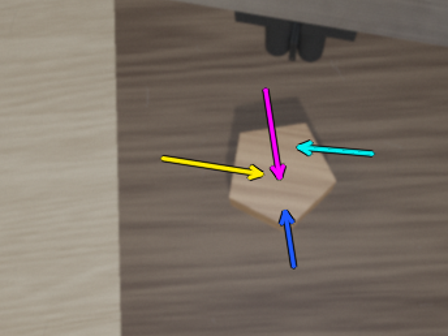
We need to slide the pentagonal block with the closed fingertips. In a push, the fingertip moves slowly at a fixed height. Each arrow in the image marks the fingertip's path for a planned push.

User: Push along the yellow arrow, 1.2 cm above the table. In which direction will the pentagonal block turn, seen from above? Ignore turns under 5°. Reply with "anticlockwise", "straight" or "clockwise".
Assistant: straight
